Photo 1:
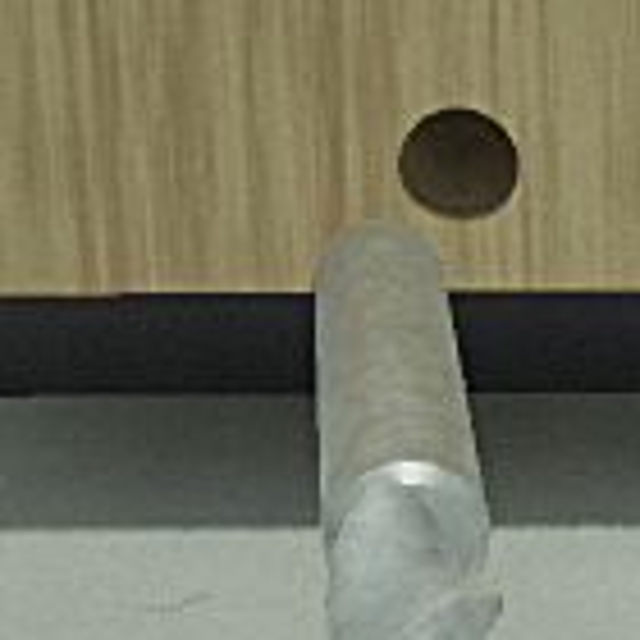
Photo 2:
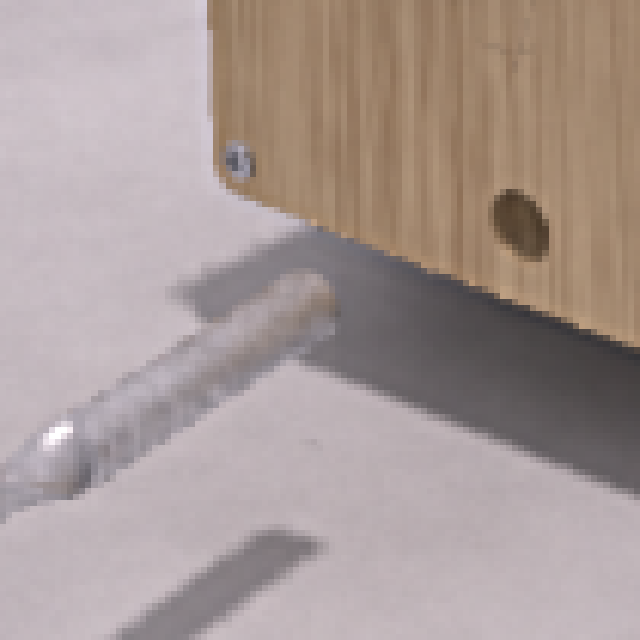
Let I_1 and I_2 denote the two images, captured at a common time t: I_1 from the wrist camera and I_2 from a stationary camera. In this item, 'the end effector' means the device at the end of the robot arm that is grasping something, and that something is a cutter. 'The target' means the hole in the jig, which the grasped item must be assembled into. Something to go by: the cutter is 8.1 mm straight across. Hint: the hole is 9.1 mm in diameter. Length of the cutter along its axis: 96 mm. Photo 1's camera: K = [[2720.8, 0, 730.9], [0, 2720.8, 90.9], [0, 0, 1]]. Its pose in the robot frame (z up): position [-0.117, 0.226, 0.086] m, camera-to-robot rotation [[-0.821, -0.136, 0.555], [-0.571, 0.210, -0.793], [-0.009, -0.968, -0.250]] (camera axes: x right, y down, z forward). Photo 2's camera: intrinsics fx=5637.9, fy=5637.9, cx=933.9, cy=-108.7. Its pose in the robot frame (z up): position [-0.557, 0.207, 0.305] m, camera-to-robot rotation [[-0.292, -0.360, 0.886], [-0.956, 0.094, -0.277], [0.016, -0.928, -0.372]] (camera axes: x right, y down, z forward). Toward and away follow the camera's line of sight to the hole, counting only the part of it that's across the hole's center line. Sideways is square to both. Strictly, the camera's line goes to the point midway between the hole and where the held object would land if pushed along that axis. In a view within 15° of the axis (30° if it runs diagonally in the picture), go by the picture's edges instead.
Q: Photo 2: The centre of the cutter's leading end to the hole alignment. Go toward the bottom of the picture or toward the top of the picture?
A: Down

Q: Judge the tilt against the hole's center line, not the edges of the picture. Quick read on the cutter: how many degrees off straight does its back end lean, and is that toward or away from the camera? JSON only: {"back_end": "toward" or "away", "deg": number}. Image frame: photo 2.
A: {"back_end": "toward", "deg": 8}

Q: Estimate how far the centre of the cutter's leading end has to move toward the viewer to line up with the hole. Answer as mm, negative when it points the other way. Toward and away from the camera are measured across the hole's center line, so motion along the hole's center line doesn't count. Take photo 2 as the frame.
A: +0.5

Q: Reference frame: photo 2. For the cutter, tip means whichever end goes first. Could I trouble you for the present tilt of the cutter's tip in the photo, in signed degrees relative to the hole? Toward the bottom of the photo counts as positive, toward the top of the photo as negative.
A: -5°

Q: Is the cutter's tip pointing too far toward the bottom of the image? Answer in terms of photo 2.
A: No

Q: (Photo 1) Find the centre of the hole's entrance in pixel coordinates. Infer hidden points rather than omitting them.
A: (458, 166)

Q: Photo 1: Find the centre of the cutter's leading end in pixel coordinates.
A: (378, 276)

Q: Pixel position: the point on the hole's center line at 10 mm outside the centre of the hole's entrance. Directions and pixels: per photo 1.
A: (444, 205)

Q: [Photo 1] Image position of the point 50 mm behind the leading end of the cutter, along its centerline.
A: (414, 607)

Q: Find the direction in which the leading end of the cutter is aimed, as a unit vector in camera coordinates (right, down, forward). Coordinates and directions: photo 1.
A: [-0.16, -0.24, 0.96]

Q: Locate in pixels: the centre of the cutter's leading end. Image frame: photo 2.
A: (313, 301)

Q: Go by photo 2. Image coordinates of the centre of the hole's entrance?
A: (519, 227)

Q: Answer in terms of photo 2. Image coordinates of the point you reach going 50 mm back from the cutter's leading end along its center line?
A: (32, 481)

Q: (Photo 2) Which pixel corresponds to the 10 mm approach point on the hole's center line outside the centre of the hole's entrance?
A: (459, 256)

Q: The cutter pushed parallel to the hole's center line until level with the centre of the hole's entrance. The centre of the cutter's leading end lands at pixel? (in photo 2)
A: (507, 208)

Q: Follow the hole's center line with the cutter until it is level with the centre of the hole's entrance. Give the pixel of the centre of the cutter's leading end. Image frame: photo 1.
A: (432, 143)
